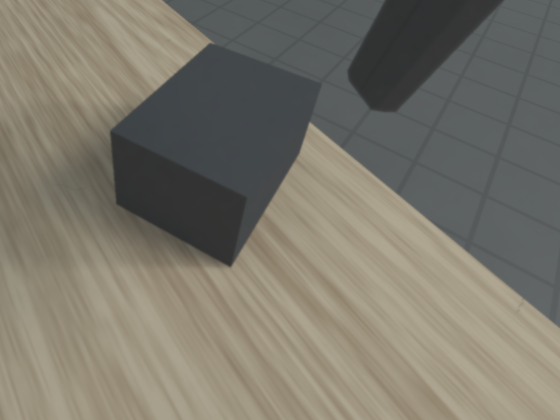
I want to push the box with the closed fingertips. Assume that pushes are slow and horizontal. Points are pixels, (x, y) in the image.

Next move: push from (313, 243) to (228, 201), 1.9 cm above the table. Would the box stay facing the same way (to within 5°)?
No.
